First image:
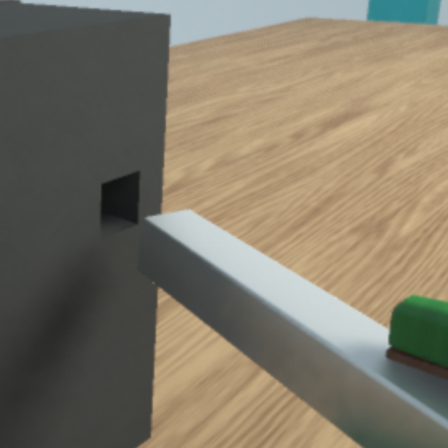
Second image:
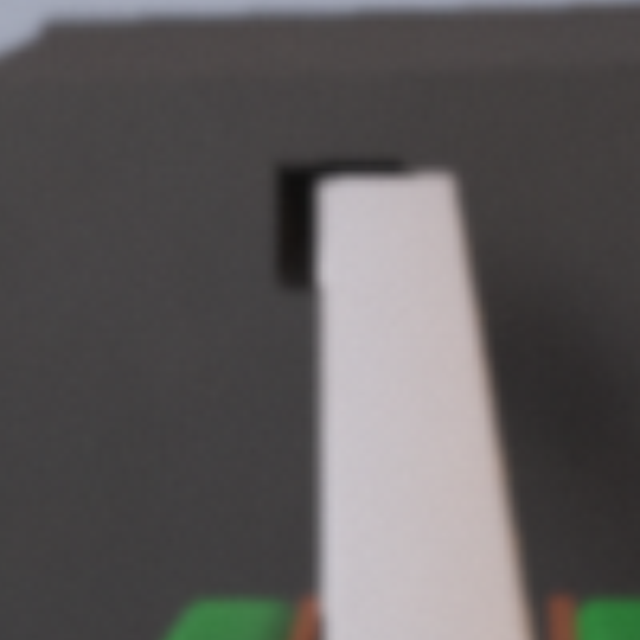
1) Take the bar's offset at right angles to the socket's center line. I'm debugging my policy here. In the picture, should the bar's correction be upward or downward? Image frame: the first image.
Upward

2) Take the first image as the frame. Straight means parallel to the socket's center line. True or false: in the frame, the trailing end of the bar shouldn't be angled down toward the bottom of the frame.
True

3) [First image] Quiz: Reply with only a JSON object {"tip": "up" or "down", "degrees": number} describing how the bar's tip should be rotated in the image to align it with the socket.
{"tip": "down", "degrees": 10.9}

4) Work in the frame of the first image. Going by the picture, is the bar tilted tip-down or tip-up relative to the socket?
tip-up

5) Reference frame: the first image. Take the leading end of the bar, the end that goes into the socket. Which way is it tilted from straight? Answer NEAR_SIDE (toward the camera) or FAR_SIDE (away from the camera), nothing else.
FAR_SIDE

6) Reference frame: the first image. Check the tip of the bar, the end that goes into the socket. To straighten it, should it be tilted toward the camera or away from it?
Toward the camera

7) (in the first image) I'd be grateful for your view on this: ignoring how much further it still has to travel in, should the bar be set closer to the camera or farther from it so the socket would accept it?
closer
